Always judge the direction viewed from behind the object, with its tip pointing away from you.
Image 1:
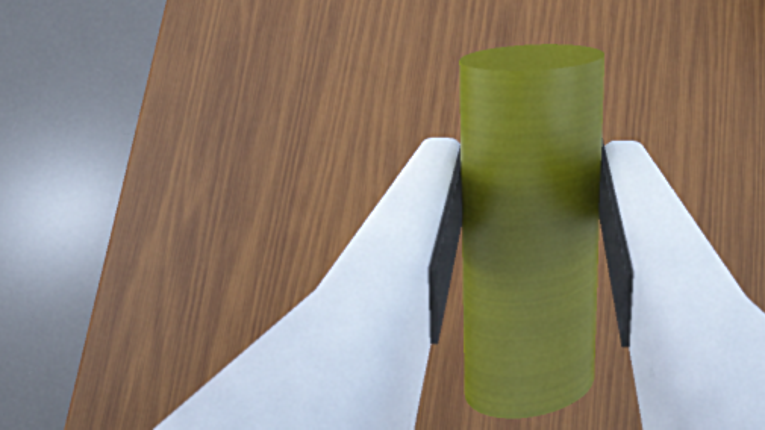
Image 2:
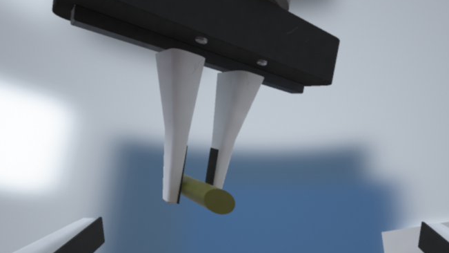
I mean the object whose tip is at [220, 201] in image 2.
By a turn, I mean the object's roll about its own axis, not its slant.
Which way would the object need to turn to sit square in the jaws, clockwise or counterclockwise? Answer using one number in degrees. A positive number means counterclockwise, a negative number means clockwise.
-19.0

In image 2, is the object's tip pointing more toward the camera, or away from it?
toward

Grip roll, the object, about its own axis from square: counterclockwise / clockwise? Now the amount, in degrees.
counterclockwise, 19.0 deg
